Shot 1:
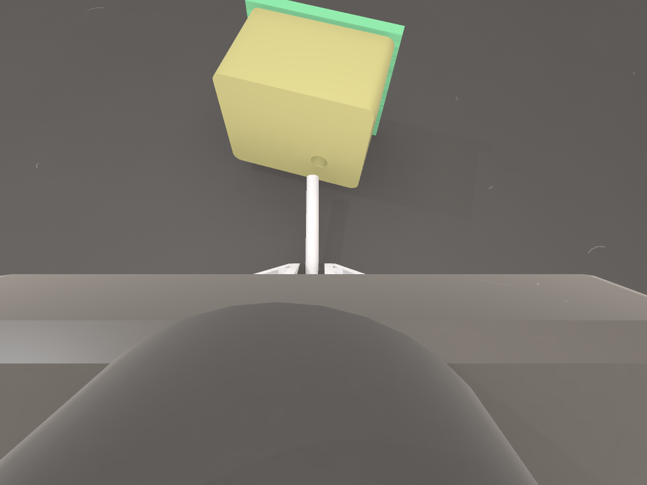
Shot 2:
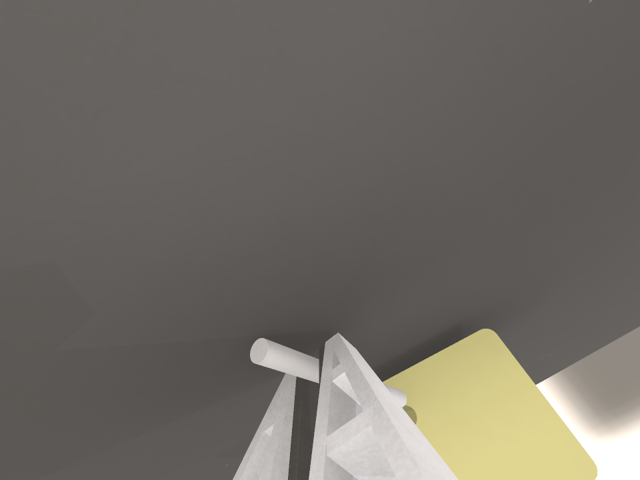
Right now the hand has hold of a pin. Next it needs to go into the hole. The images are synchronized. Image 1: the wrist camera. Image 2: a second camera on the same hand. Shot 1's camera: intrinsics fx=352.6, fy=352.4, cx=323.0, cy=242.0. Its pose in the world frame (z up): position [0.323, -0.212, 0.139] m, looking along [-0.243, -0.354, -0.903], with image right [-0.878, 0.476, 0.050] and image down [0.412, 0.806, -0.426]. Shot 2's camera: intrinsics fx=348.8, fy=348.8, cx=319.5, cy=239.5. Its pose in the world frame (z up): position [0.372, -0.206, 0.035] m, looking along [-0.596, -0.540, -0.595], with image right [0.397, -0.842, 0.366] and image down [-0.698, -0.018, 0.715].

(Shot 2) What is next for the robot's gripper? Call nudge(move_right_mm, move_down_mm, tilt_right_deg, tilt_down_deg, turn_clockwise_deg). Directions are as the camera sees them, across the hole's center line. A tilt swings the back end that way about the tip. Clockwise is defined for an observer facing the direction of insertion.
nudge(0.8, 4.9, 18, 3, 0)

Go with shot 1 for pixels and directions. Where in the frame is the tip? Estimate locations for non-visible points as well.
[312, 177]

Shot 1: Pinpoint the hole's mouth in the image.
[319, 161]

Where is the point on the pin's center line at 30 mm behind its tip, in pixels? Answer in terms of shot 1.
[312, 244]

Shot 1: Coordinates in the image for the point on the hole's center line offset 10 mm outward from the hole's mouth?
[312, 180]

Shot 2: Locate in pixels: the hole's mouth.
[405, 417]

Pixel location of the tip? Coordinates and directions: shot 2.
[399, 399]

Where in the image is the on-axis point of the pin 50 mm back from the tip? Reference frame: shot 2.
[300, 364]

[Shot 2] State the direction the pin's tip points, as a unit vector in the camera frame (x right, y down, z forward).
[0.61, 0.46, 0.65]

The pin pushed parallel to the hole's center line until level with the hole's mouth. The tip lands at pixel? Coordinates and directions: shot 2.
[401, 401]

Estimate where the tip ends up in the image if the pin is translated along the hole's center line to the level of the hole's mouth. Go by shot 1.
[316, 168]

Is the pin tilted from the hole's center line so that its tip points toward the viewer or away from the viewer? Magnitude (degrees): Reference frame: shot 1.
toward, 7 degrees

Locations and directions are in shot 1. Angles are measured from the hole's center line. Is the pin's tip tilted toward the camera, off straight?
Yes.
